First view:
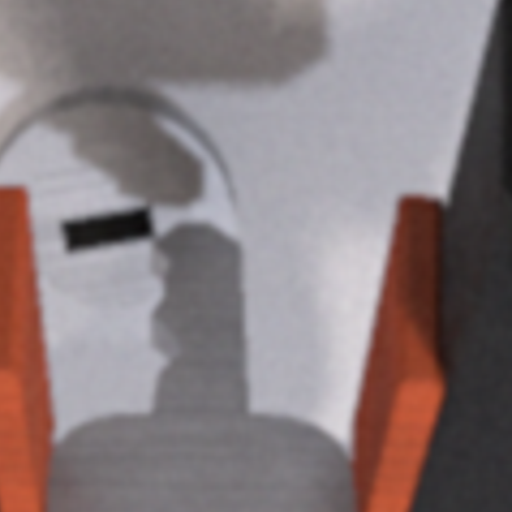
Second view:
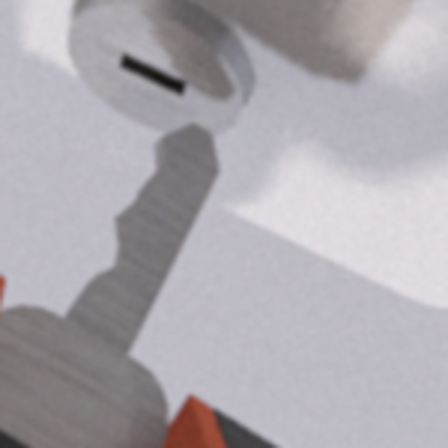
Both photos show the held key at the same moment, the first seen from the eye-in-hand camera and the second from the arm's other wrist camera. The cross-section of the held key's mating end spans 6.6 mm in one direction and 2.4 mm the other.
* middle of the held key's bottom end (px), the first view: (193, 235)
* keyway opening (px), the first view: (108, 229)
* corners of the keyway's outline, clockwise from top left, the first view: (58, 220), (150, 204), (157, 238), (66, 254)
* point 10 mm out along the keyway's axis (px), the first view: (103, 296)
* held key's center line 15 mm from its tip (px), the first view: (196, 359)
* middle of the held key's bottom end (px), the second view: (198, 131)
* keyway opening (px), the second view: (153, 74)
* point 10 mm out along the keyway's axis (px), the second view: (109, 153)
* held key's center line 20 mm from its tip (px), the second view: (107, 310)
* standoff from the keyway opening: 0.37 cm
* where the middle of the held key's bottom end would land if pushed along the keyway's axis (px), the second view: (214, 102)
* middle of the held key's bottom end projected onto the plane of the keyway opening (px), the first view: (194, 211)
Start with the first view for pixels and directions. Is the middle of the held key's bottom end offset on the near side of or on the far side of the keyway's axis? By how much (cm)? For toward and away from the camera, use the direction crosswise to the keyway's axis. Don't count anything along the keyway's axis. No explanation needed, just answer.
0.17 cm to the near side
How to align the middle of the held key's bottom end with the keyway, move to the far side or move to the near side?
far side
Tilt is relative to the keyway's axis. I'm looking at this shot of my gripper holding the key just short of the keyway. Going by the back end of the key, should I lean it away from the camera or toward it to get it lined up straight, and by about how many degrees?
Toward the camera, 5°
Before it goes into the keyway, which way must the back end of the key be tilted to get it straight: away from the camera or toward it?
The back end must be tilted 5° toward the camera.
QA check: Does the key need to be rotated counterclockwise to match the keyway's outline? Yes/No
Yes
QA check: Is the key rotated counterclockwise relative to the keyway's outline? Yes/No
No
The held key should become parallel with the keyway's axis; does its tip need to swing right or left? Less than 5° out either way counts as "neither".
neither
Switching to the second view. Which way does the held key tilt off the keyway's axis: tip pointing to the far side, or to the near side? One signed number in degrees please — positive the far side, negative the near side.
-5
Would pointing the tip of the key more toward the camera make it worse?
Yes
